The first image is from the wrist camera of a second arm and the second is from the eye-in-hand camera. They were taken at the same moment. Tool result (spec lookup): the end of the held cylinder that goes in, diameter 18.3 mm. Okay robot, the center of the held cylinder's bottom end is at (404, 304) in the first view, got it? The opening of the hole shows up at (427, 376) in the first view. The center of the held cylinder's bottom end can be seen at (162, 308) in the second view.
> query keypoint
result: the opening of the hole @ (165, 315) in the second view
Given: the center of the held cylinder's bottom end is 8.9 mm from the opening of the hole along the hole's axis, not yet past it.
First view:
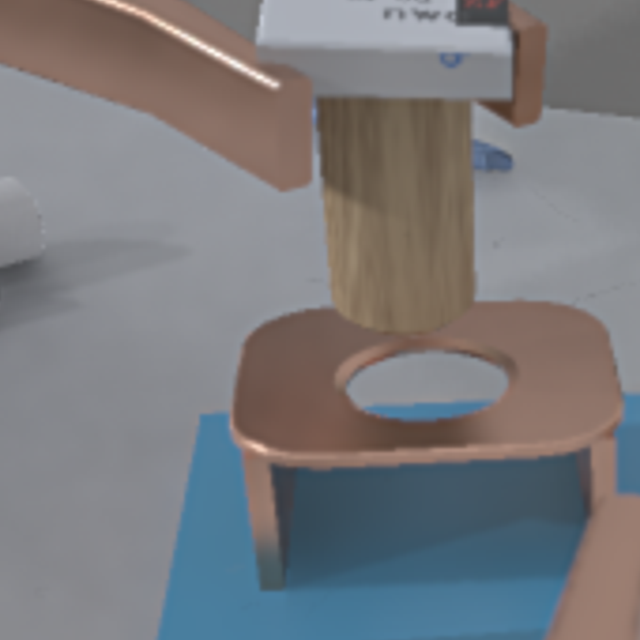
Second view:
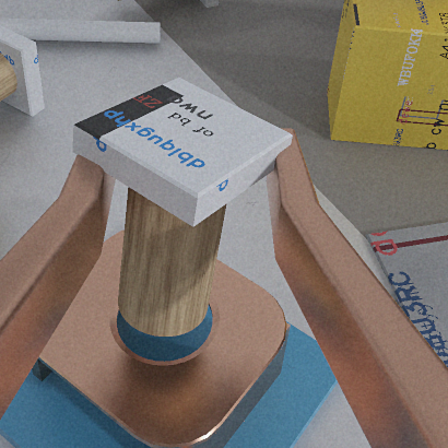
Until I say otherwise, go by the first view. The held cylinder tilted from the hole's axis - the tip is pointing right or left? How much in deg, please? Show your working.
Tip at (404, 304)
30 mm back along its center line: (393, 99)
If it were straight, that would be at (387, 81)
The difference has a component of 5.5 px right
At about 8.53 px/mm, that's 5.5 / 8.53 = 0.6 mm
Its upper end leans asin(0.6 / 30) = 1° that way, so its tip points left
Final answer: 1° left
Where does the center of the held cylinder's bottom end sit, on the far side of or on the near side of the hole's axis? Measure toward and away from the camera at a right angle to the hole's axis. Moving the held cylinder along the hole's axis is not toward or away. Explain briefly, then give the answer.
The first view: tip at (404, 304), hole at (427, 376)
The second view: tip at (162, 308), hole at (165, 315)
Let g be the gap along the axis, d the offset away from the first view's camera, and s the offset to the right in the first view
s ≈ -2.3 mm
In the first view it looks 9.6 mm out along the axis: 0.89 g + 0.46 d = 9.6
In the second view it looks 1.4 mm out along the axis: 0.57 g - 0.64 d + 0.52 s = 1.4
Solving: g = 8.8 mm, d = 3.8 mm
Final answer: far side
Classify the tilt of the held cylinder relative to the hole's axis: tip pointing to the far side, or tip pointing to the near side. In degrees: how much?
10° to the far side
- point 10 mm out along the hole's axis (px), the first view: (422, 307)
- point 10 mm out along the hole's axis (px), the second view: (165, 287)
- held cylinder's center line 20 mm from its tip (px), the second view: (172, 233)
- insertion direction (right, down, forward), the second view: [-0.07, 0.76, 0.64]
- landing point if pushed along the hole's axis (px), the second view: (162, 333)
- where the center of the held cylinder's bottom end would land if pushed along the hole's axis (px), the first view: (409, 364)
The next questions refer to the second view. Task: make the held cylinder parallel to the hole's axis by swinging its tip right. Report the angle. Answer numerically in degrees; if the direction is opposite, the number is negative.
5
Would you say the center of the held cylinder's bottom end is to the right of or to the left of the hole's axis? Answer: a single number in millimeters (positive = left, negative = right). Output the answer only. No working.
0.6
